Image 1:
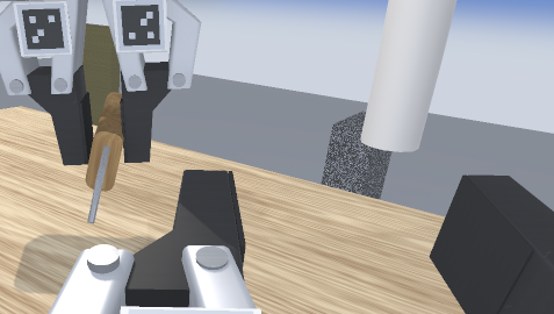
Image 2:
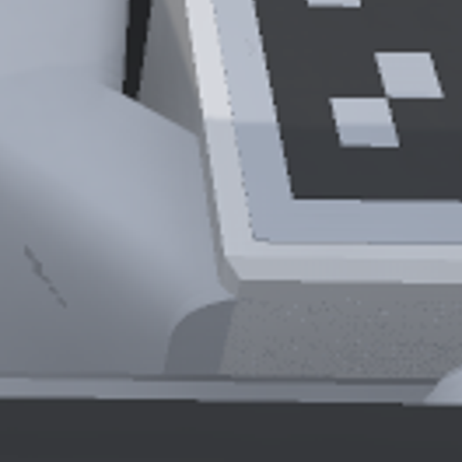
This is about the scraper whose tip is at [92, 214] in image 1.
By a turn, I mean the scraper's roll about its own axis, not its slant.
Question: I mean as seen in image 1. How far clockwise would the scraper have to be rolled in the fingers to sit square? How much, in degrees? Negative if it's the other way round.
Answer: -16
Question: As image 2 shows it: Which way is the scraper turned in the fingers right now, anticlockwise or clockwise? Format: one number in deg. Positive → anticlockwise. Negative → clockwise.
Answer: 16
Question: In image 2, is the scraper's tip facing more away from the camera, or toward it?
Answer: away
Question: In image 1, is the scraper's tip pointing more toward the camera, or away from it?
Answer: toward
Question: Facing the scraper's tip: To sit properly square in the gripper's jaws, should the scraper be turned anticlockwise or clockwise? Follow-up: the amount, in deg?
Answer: anticlockwise, 16 degrees
